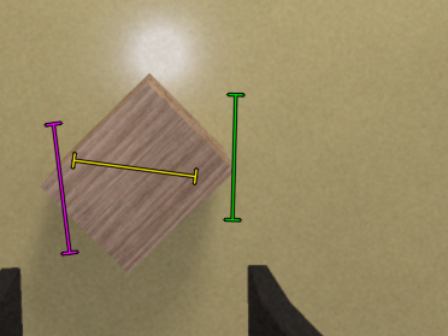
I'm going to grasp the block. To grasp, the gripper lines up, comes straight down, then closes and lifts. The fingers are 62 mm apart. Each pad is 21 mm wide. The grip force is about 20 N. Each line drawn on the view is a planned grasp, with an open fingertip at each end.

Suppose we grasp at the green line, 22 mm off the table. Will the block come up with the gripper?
No
